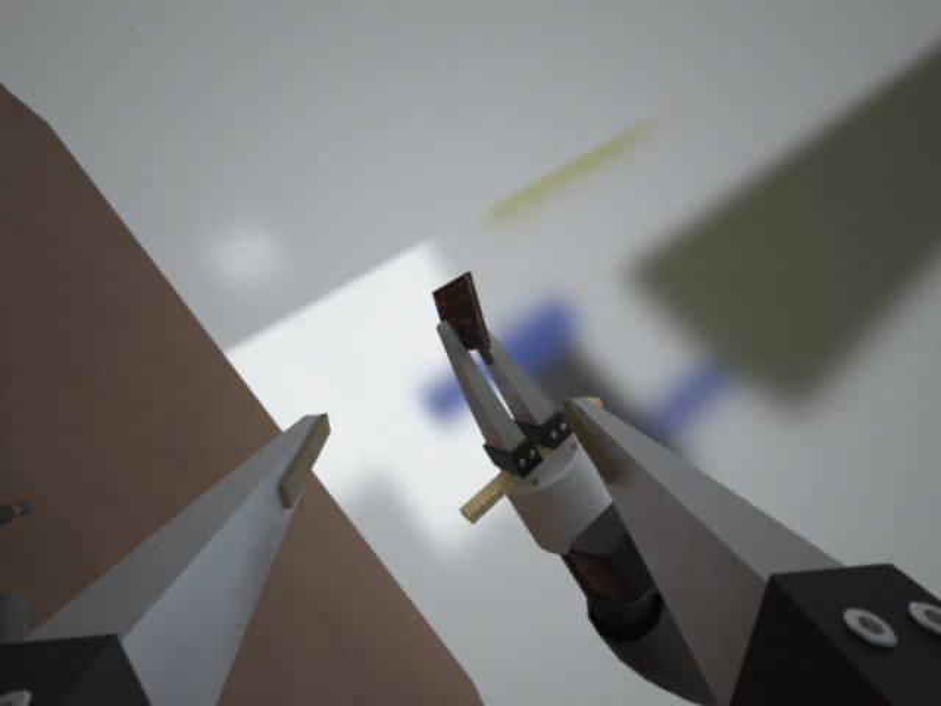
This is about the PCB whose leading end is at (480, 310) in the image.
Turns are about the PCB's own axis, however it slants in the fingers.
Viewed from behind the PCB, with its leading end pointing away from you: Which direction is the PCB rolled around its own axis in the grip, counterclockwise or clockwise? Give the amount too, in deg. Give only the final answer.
counterclockwise, 16°
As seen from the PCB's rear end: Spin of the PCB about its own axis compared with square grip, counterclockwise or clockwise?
counterclockwise
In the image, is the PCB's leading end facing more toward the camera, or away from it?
toward
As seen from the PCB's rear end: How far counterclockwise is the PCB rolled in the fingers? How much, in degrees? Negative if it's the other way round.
16
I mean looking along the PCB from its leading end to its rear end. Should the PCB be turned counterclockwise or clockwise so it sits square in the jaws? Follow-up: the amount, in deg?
counterclockwise, 16°
